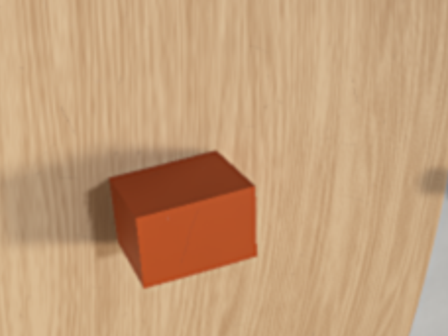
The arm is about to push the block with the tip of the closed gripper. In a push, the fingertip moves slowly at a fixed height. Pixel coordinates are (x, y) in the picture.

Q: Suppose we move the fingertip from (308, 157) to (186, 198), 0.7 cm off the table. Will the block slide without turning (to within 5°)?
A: Yes
